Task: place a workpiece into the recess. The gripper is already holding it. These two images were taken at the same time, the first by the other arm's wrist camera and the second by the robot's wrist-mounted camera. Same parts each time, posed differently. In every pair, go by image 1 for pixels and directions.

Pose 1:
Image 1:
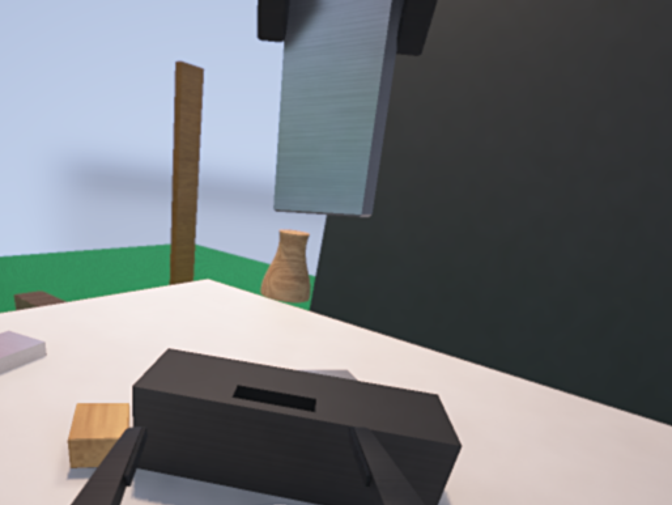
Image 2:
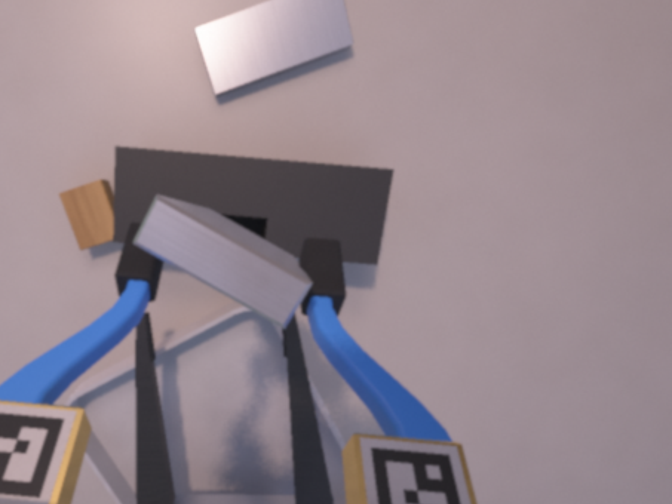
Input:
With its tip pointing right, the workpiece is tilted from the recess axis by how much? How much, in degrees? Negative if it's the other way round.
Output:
4
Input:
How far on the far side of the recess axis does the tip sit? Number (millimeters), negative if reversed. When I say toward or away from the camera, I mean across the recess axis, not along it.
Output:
-0.8

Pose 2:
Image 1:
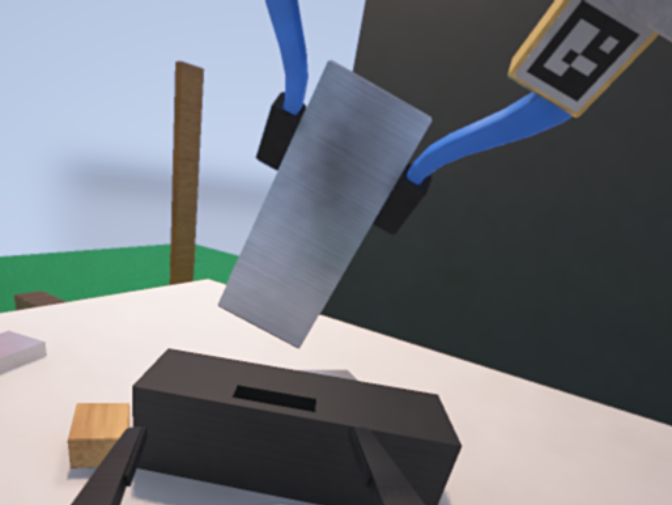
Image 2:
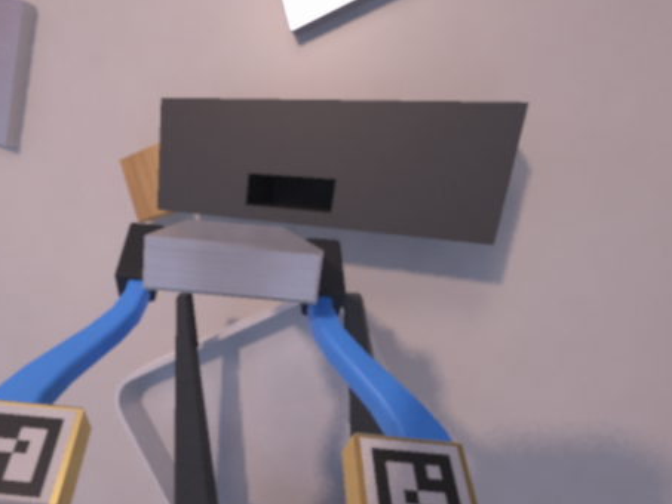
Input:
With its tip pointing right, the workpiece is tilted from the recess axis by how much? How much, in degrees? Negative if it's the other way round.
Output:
-19
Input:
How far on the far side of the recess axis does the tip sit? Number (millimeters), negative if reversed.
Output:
-14.3

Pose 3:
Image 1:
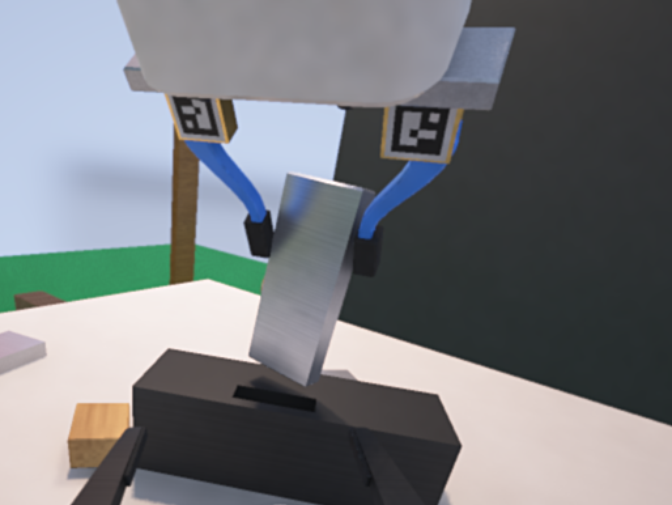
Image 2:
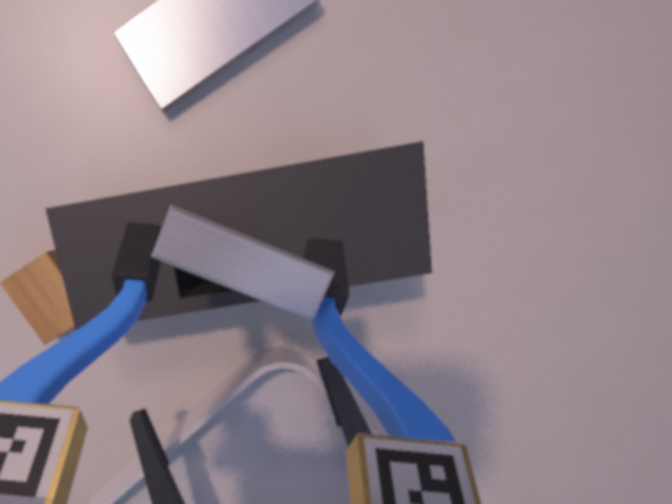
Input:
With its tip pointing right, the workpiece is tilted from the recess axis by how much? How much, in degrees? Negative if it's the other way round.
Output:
-5
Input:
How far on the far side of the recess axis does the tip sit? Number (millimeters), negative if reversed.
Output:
11.2

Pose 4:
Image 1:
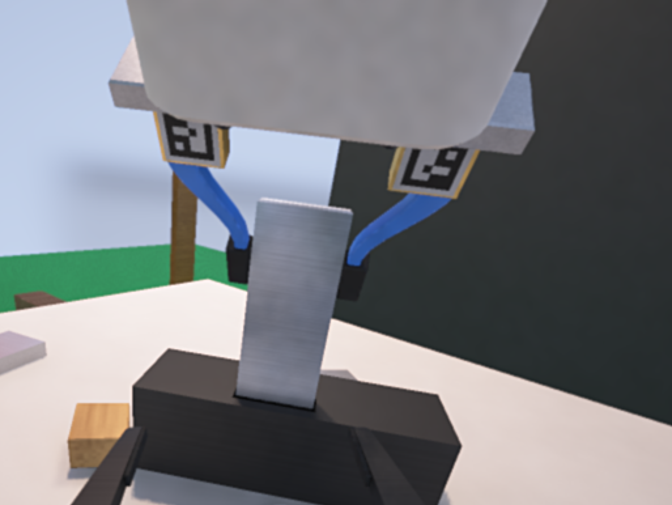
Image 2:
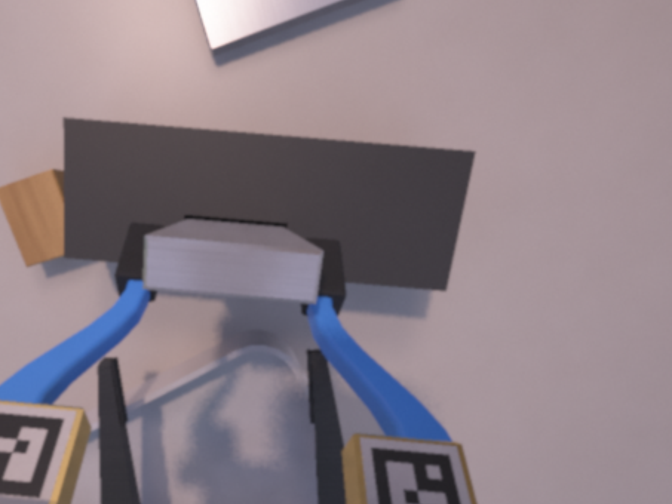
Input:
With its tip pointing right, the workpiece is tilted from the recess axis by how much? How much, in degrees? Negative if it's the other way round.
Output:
0
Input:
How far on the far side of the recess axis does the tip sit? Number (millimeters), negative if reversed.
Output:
0.0
